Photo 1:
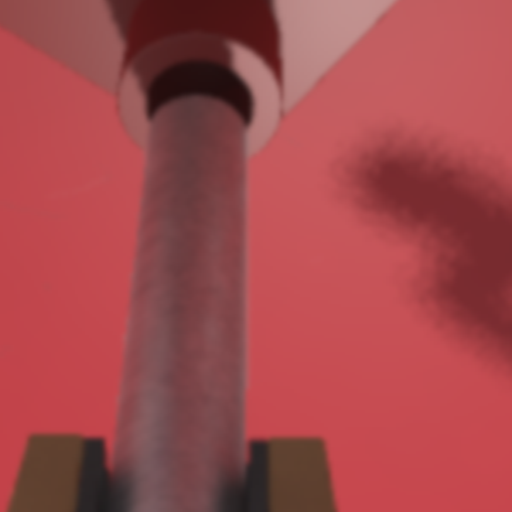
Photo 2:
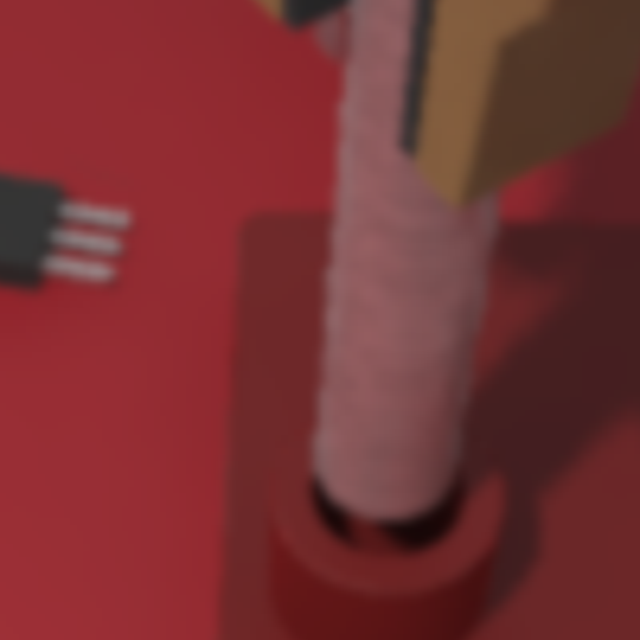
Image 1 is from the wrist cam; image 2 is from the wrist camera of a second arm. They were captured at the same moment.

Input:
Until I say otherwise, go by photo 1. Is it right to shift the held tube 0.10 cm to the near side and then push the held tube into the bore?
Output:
Yes. It's already straight, so go ahead.
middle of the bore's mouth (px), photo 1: x=199, y=106
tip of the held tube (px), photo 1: x=197, y=136
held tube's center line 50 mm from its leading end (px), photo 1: x=184, y=362
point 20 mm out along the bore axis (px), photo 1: x=194, y=179
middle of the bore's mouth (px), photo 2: x=388, y=491
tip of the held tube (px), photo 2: x=385, y=460
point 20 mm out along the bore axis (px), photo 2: x=400, y=393
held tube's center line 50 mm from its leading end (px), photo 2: x=420, y=180
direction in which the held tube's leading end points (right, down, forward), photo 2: [0.01, 0.50, 0.86]
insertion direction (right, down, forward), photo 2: [0.01, 0.51, 0.86]
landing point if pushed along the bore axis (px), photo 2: x=381, y=495
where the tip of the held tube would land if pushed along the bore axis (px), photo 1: x=199, y=111
